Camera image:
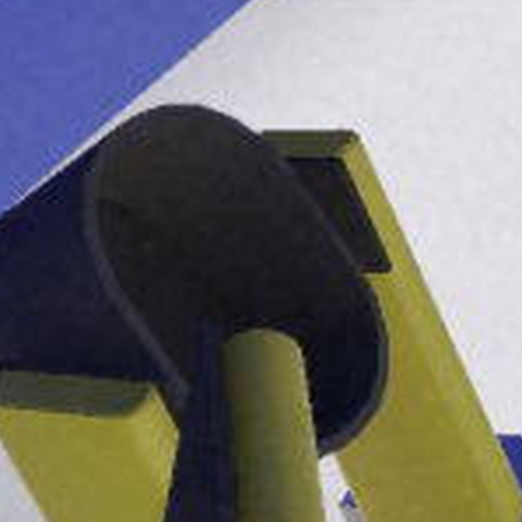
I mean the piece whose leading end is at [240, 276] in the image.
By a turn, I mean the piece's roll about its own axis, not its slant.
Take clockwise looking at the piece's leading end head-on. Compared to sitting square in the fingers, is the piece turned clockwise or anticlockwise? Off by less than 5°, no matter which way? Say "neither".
Clockwise
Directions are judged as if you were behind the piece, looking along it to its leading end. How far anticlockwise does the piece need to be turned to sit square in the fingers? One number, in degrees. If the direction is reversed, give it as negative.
-13
